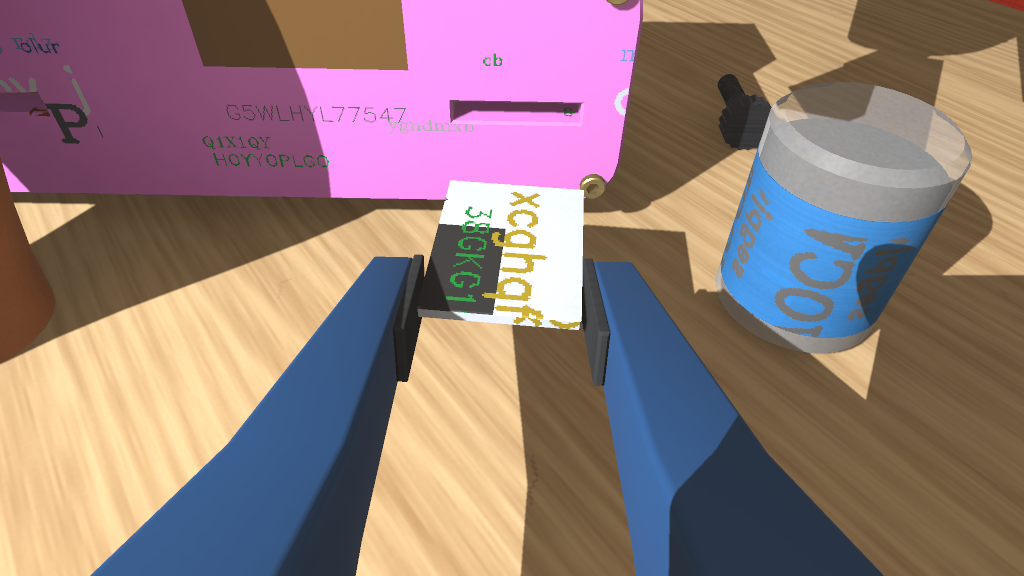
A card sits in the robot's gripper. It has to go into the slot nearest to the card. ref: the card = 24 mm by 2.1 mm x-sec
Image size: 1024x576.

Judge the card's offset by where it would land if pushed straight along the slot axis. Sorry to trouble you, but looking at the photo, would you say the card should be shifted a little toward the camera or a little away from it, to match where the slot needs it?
toward
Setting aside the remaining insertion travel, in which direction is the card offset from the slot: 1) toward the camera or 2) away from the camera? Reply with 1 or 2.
2
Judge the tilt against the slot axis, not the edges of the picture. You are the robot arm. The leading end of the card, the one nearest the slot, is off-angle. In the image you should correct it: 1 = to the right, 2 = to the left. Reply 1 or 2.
2
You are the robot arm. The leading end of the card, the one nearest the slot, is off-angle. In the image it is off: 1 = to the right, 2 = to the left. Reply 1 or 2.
1
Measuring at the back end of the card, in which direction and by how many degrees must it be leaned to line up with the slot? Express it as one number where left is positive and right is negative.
-4.8°
